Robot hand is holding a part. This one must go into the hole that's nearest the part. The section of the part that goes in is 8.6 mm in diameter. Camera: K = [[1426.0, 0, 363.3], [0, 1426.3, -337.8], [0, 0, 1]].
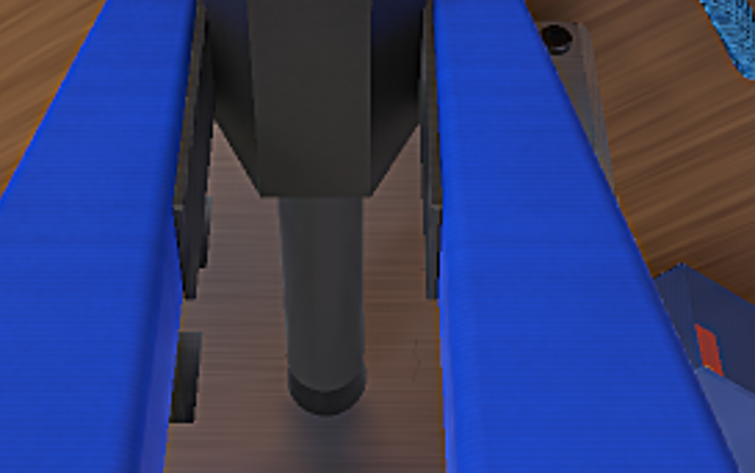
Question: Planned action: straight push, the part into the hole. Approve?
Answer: Yes. It's lined up and straight, so guide it straight in.
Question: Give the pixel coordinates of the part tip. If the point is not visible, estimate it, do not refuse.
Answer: (325, 352)
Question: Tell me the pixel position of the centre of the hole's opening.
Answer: (326, 376)
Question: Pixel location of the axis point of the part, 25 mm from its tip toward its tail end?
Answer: (321, 217)
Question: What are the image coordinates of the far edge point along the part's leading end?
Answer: (324, 316)
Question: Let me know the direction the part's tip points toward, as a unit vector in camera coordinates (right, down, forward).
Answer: [0.00, 0.82, 0.57]
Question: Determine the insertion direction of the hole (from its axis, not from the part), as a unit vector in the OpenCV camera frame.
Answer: [0.00, 0.82, 0.57]
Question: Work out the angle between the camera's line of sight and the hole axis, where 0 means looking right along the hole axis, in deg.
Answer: 29
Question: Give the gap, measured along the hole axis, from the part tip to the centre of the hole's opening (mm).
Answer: 5
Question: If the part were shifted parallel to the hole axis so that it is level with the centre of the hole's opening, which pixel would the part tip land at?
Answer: (326, 375)
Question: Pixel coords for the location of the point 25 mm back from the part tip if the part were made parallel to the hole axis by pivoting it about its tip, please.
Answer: (321, 217)
